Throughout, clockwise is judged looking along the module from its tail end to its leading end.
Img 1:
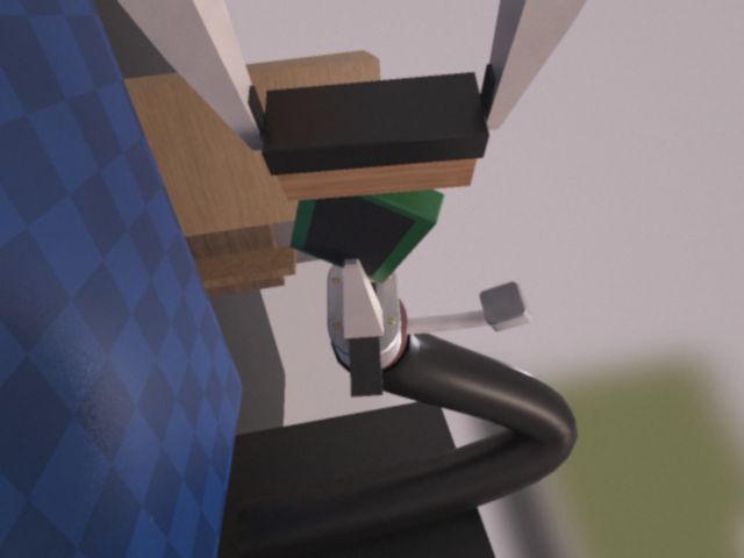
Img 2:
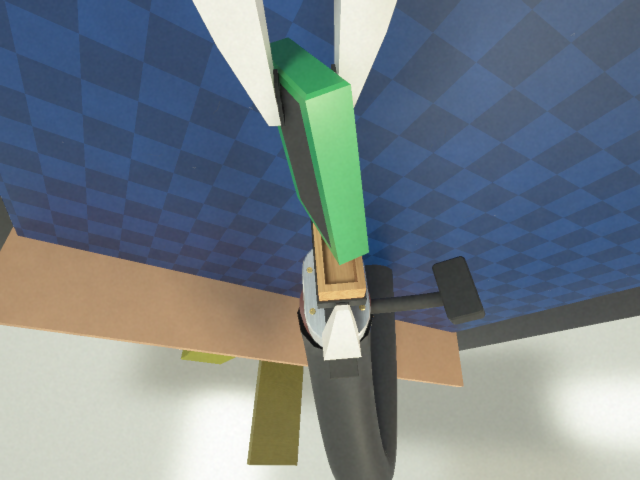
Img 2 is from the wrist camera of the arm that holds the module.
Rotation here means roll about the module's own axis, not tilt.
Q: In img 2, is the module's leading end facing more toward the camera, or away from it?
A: away
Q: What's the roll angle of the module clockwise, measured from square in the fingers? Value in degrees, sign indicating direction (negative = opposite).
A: -19
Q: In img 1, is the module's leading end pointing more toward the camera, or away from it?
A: toward
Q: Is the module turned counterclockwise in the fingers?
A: yes
